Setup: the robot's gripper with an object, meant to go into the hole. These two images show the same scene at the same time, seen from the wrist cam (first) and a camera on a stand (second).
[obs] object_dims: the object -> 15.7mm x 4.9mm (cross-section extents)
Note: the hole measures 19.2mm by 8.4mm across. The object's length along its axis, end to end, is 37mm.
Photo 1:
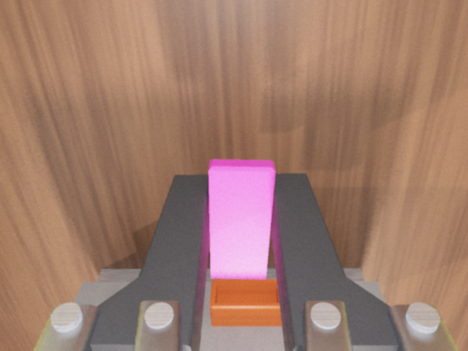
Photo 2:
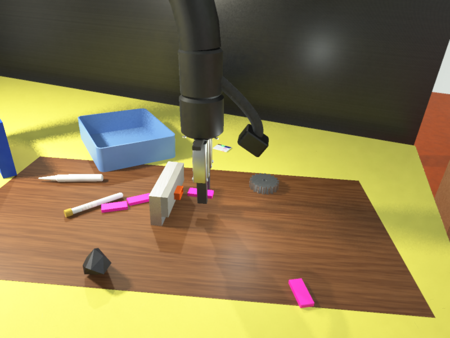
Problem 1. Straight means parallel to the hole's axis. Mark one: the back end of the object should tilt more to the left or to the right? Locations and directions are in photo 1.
left
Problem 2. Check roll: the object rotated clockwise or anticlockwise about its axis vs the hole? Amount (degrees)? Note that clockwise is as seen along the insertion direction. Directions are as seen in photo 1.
0.0 degrees
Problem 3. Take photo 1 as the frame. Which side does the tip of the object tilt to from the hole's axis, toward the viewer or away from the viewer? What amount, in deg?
toward, 0.1 degrees
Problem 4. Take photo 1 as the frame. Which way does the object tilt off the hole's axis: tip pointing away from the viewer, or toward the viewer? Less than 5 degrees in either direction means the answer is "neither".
neither
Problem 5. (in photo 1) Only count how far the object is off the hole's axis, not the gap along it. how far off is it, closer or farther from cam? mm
closer, 1.9 mm
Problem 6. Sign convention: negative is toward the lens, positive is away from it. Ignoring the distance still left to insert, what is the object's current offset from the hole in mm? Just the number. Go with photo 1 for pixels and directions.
-1.9
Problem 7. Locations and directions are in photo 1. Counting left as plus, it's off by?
2.5 mm
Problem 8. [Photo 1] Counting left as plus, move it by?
-2.5 mm
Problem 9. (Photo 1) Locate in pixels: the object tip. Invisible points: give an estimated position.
[238, 274]
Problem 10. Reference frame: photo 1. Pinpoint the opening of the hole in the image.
[246, 292]
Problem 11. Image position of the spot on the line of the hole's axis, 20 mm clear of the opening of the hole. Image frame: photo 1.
[246, 242]
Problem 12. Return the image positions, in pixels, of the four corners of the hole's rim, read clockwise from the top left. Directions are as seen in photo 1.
[216, 281], [276, 281], [279, 302], [215, 302]
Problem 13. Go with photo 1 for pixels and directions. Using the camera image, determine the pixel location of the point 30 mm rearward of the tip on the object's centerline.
[241, 187]
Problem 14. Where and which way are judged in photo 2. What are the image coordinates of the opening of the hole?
[181, 193]
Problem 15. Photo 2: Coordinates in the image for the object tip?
[188, 191]
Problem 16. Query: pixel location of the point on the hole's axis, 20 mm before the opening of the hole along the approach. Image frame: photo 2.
[195, 194]
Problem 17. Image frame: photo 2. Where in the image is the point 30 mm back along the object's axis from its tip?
[208, 194]
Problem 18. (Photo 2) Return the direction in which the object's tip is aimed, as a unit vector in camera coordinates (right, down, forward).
[-0.99, -0.11, 0.09]
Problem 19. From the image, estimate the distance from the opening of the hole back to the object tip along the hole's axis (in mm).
9.5 mm
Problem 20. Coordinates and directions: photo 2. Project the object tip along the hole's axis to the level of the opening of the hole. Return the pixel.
[182, 191]
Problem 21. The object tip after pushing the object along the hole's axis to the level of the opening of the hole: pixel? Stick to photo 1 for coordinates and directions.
[238, 296]
